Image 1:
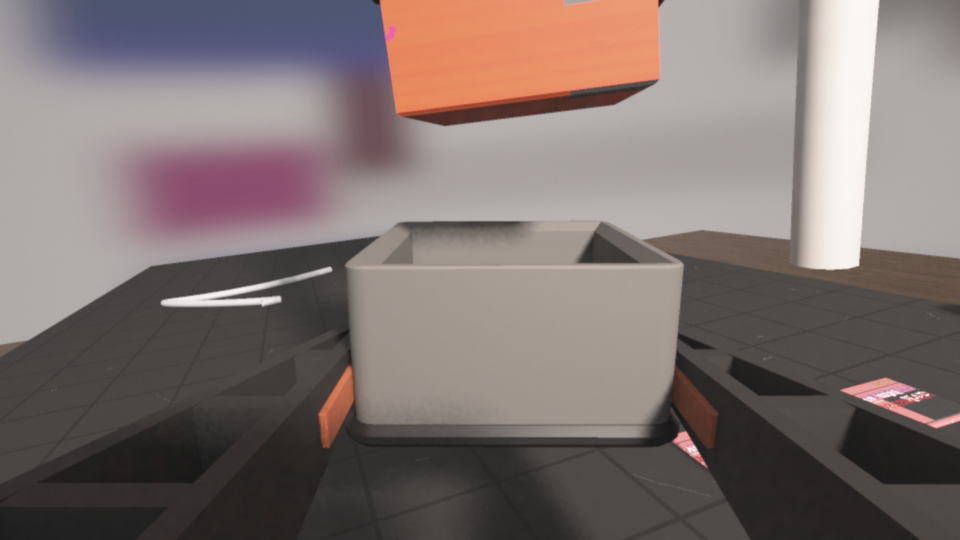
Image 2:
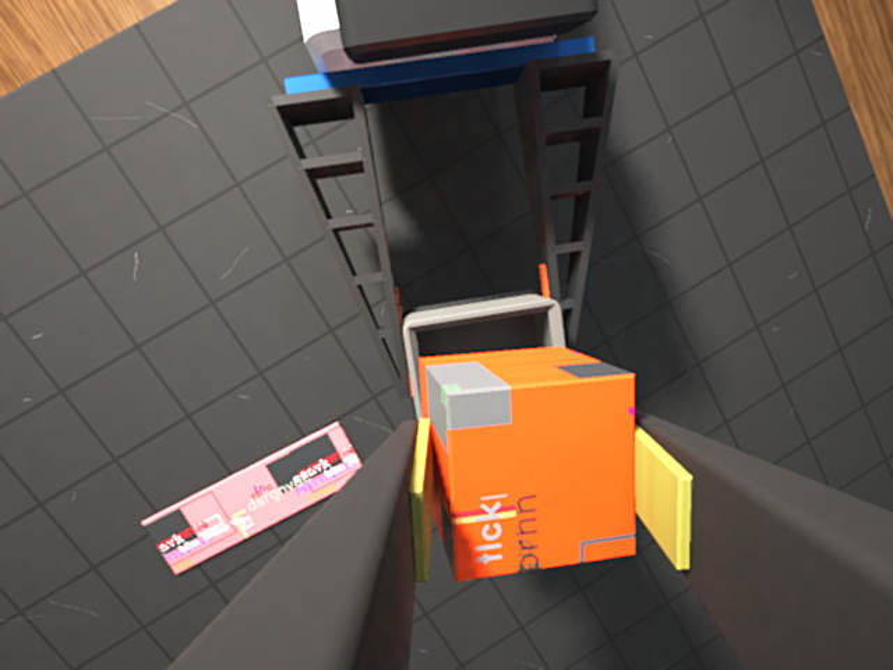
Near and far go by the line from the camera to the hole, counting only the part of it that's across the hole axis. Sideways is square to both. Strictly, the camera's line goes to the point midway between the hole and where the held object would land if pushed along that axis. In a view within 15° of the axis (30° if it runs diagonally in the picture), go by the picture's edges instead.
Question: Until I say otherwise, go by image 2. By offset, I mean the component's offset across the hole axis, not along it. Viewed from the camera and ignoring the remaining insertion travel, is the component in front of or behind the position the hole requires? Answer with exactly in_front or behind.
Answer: behind
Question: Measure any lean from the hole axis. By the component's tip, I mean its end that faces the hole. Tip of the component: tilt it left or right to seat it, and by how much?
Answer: Right by 6°
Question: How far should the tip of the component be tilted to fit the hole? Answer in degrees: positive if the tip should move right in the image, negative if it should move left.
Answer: +6°
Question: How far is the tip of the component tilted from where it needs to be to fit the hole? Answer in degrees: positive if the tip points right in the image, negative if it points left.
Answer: -6°
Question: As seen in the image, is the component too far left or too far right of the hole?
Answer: Too far left
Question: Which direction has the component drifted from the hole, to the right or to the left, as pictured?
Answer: It has drifted to the left.
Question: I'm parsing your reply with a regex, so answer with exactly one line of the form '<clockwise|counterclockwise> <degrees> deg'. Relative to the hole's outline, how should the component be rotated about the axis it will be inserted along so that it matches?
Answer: counterclockwise 6 deg
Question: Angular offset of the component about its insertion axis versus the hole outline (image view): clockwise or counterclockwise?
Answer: clockwise
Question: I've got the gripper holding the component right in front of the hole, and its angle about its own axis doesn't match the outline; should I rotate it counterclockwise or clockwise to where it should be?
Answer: Rotate it 6° counterclockwise.
